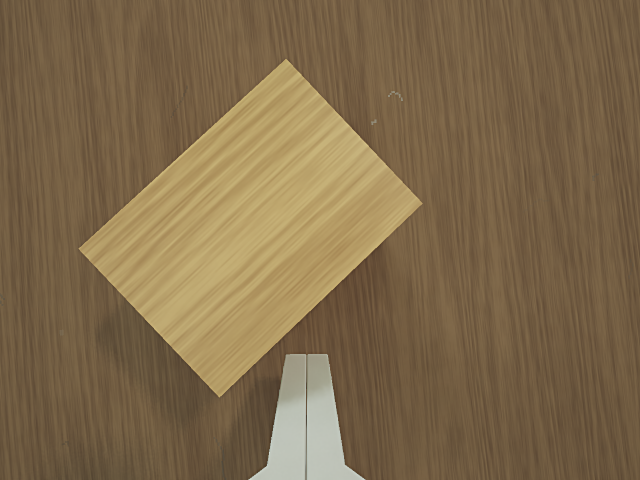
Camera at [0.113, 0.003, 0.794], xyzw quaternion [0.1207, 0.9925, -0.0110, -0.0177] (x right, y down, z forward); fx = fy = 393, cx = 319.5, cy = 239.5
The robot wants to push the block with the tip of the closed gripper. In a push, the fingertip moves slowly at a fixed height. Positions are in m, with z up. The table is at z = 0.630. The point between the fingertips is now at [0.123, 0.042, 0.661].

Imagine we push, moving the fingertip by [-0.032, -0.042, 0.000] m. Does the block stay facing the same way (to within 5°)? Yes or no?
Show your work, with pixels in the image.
The push goes from [306, 369] to [367, 227].
In the image, it goes mostly up.
The center of mass is at [266, 231].
The push's line passes right of the center of mass.
Pushing up, right of the center of mass, turns it counterclockwise.
Answer: No

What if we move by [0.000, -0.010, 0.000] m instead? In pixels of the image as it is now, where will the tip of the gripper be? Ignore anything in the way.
[299, 338]

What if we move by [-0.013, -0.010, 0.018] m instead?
[340, 342]

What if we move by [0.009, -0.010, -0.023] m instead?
[278, 333]
